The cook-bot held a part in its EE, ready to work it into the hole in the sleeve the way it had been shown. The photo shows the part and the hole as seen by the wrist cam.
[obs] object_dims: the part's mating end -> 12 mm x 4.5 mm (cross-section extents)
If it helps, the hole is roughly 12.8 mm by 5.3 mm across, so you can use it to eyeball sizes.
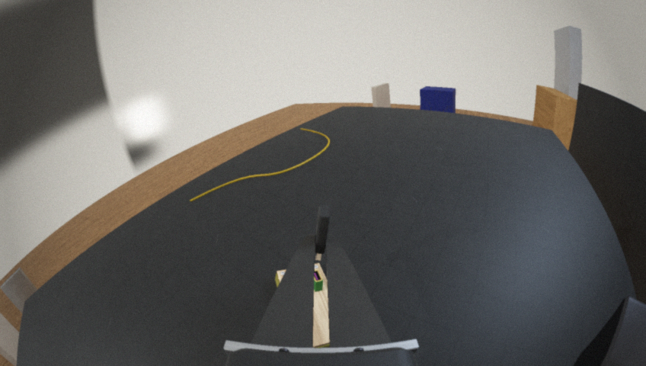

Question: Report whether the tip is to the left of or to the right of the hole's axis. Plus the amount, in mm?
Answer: 1.0 mm right

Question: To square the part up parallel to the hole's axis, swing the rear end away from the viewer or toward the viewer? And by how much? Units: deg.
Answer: 4° away

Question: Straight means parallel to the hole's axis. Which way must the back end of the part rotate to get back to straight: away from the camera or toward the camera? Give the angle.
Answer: Away from the camera, 4°

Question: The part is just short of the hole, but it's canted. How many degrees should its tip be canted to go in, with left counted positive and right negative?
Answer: -4°

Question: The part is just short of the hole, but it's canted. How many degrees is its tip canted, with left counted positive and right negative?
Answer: +4°

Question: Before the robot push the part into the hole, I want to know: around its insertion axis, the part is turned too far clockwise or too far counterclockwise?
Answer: Too far clockwise

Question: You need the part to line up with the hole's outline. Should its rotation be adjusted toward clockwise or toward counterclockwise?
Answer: It should be adjusted toward counterclockwise.
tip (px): (318, 255)
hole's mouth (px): (316, 275)
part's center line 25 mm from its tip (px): (321, 236)
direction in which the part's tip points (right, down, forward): [-0.10, 0.86, 0.49]
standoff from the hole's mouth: 25.4 mm
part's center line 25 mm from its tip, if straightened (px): (318, 234)
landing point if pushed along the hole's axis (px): (317, 273)
